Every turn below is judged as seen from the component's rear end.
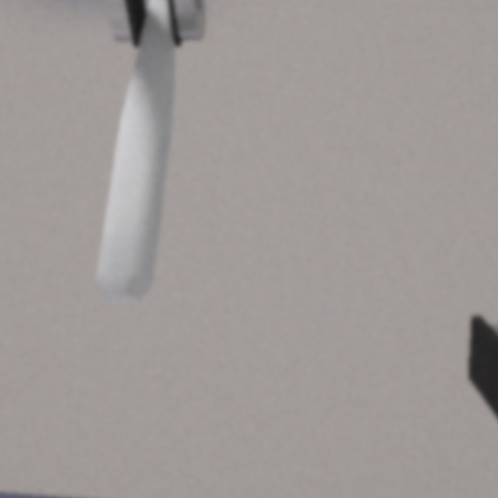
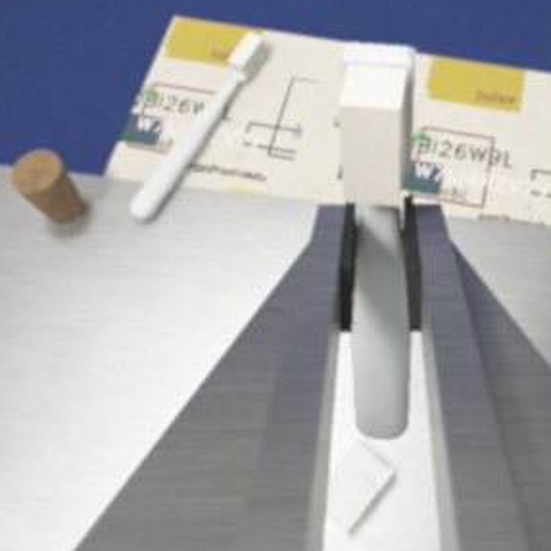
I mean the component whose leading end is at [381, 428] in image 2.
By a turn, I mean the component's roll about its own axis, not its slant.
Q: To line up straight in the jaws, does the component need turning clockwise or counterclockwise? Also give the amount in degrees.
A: Counterclockwise, 7°

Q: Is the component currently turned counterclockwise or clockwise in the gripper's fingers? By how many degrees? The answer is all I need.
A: Clockwise, 7°

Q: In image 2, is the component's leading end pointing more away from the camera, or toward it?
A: Away
